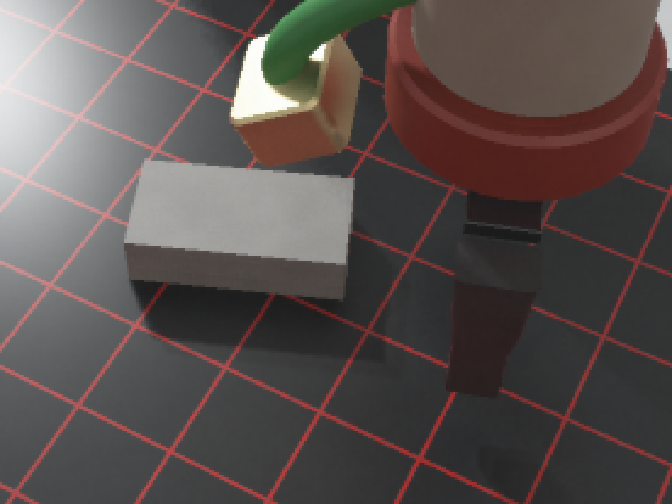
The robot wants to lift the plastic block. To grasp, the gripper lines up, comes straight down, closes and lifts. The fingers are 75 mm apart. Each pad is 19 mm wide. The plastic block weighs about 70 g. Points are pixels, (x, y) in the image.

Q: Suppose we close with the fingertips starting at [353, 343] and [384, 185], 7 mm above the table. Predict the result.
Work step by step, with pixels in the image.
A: Way in: clear.
The fingers overlap it by 16 mm from their tips.
They meet a corner or a slope.
That's too steep for friction to hold.
Answer: It slips out as the fingers close.
